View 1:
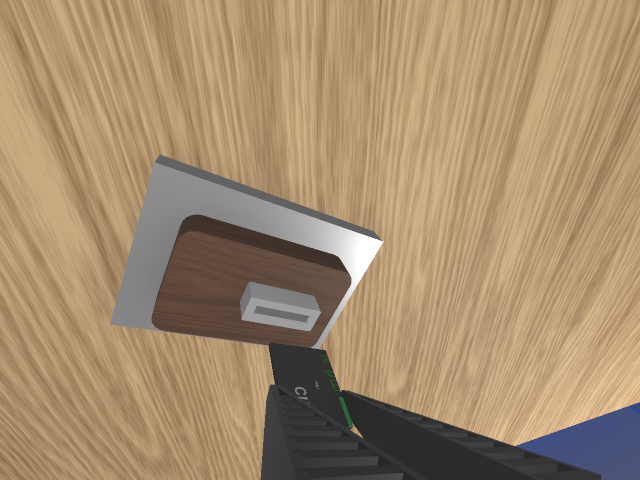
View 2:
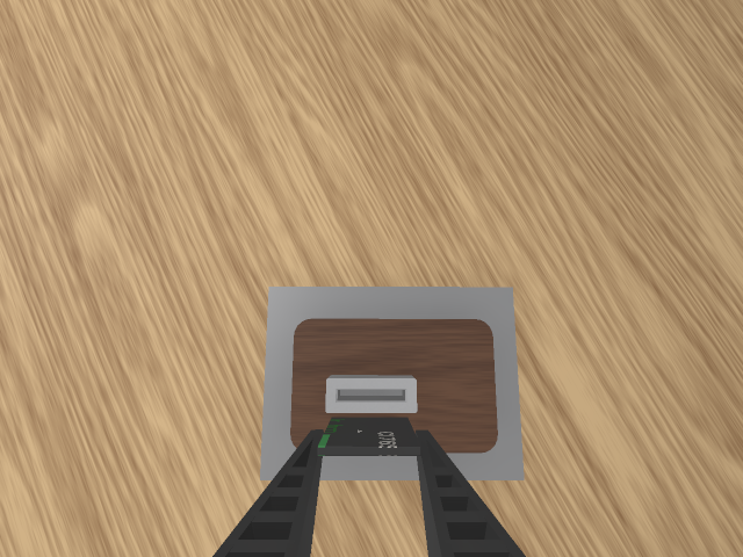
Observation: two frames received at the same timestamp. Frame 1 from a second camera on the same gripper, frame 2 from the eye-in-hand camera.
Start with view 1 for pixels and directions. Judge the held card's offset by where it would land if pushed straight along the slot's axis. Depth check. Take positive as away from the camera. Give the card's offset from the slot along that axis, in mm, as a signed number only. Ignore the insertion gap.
-3.0
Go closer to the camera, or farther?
Farther.
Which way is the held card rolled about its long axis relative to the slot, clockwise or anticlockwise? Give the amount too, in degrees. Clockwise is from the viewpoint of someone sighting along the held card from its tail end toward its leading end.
0.0°
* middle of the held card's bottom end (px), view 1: (298, 347)
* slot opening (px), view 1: (282, 315)
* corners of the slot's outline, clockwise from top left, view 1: (257, 307), (309, 317), (305, 323), (254, 313)
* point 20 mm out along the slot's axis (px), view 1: (291, 349)
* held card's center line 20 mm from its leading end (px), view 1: (310, 393)
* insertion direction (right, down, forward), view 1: [-0.27, -0.48, 0.84]
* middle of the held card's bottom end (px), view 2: (369, 420)
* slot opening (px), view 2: (371, 395)
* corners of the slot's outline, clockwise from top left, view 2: (337, 390), (405, 390), (405, 401), (337, 400)
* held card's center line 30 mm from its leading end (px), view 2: (369, 448)
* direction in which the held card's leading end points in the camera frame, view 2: [0.00, 0.16, 0.99]
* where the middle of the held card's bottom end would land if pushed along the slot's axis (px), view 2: (369, 406)
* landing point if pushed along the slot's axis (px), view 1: (287, 309)
